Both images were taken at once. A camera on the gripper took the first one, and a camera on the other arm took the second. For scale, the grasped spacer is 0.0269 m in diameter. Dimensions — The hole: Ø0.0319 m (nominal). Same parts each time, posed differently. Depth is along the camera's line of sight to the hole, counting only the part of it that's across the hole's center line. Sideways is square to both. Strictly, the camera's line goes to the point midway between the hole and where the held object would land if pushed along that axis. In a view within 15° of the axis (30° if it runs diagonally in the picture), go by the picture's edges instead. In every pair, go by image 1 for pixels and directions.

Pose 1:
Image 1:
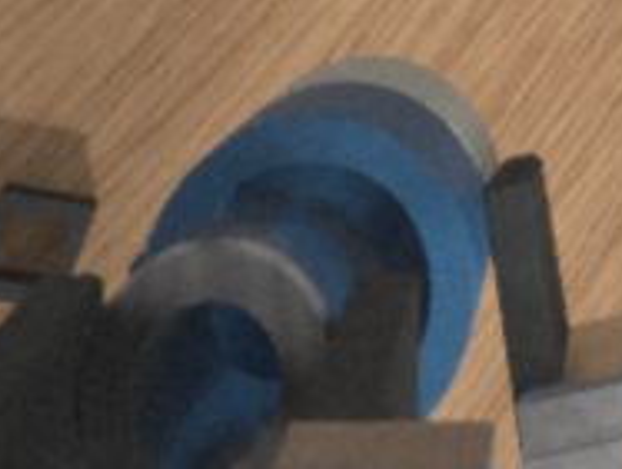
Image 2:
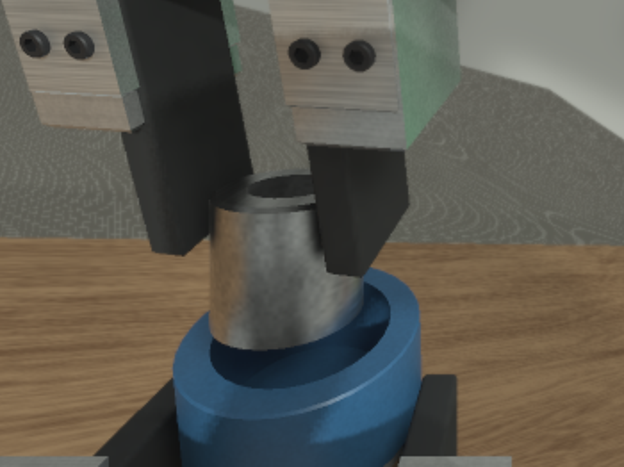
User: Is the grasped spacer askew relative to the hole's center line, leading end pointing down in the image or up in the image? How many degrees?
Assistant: Down, 7°

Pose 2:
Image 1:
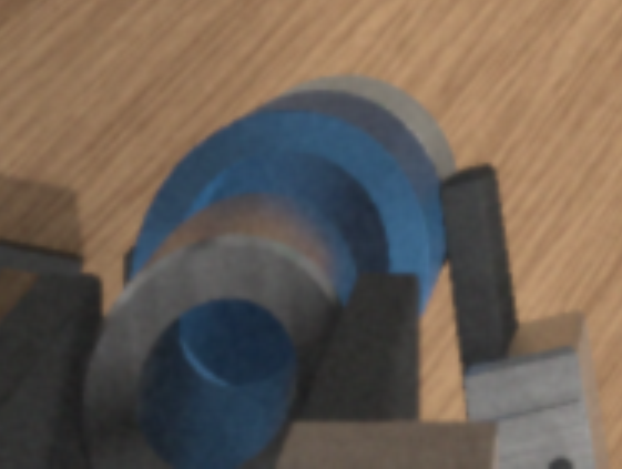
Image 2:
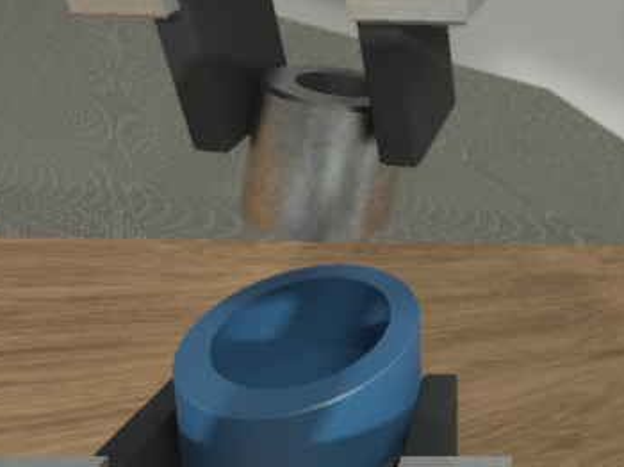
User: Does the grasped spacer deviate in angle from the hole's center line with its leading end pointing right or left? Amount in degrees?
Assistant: Left, 11°
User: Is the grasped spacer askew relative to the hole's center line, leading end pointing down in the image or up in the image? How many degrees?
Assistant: Down, 3°

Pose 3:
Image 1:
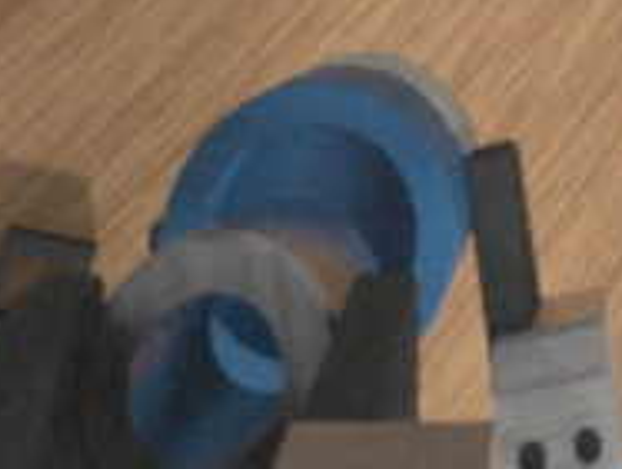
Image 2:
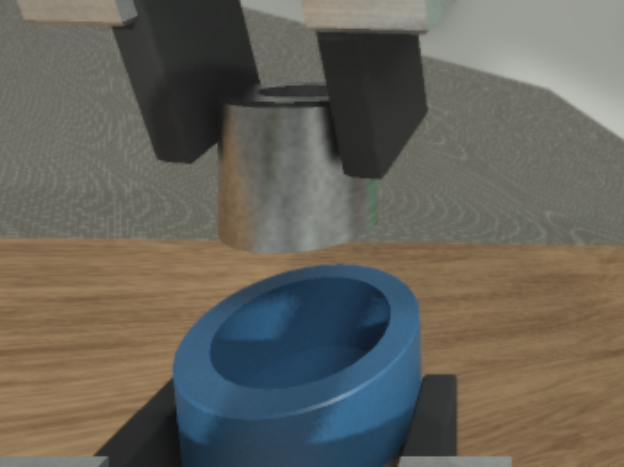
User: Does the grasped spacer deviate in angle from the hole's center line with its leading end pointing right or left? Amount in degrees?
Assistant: 0°
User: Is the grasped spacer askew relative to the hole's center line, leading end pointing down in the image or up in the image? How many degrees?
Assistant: Down, 6°

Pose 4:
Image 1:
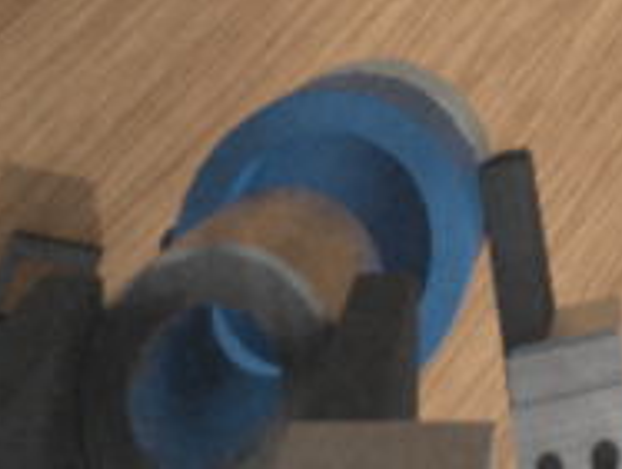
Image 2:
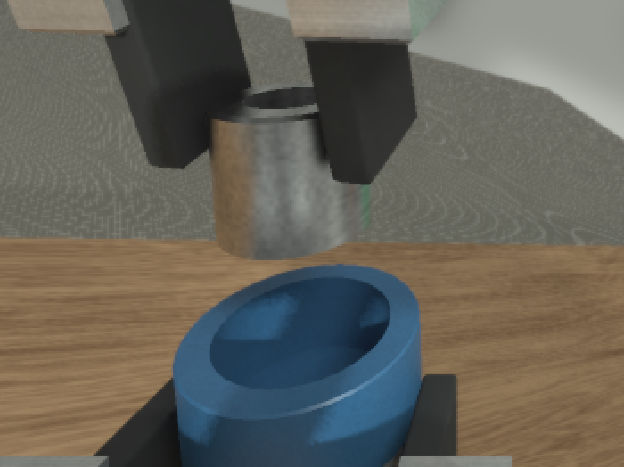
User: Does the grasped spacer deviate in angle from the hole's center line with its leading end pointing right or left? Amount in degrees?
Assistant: 0°
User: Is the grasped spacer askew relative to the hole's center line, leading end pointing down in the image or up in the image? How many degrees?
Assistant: 0°

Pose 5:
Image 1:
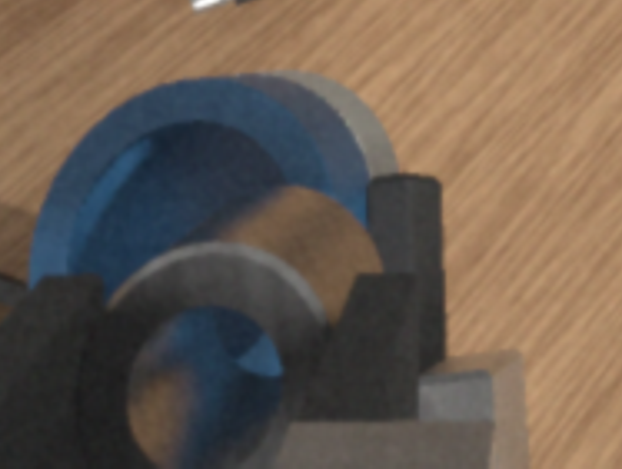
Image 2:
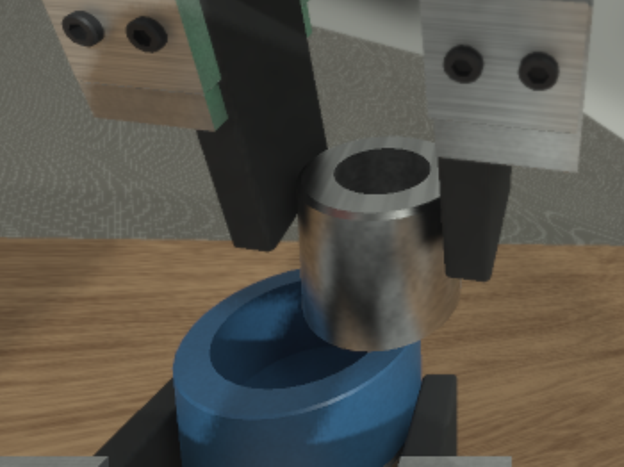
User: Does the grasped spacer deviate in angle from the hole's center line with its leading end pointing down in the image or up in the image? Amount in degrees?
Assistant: Up, 7°
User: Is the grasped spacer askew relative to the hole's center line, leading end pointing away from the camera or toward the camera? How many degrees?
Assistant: Away, 1°
